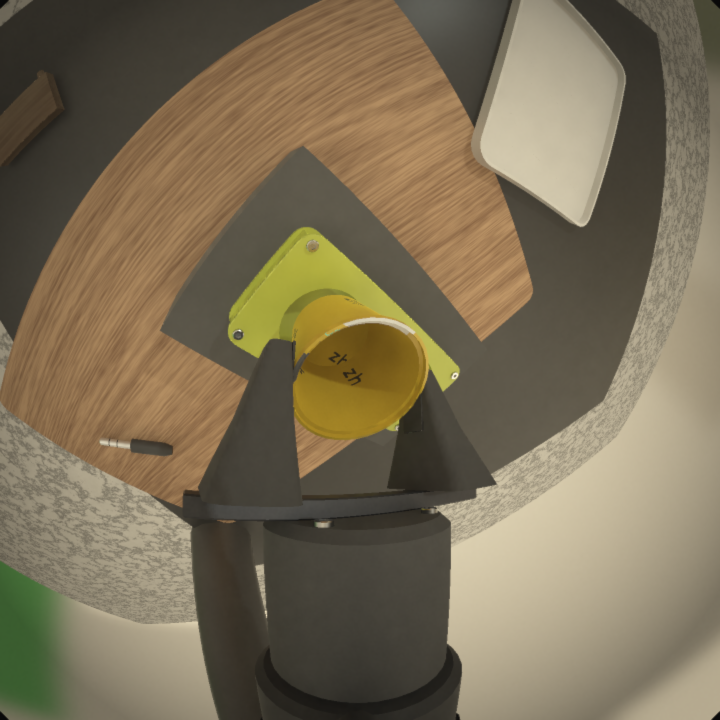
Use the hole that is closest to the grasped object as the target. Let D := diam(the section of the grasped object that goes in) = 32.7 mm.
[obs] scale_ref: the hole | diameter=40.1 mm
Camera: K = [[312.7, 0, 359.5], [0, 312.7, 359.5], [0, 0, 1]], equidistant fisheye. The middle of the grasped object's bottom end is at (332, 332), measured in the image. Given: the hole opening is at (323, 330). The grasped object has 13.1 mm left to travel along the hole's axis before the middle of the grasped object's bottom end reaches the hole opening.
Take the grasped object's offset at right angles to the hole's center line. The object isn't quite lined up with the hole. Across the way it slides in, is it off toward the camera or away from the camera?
toward
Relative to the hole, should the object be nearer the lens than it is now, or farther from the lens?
Farther
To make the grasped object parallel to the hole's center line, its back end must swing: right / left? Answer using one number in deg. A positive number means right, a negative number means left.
-1
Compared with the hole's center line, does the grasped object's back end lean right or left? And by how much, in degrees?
right, 1 degree
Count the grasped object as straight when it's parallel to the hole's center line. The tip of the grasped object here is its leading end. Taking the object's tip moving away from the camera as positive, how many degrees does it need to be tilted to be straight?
-2°
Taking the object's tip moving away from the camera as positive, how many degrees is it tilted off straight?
2°
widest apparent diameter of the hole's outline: 88 px
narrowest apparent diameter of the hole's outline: 75 px
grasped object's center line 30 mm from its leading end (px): (355, 373)
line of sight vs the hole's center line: 32 degrees
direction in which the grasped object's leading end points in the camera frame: [-0.33, -0.51, 0.79]
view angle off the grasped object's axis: 31 degrees
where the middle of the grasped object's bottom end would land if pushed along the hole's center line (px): (324, 318)
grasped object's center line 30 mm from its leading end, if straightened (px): (354, 376)
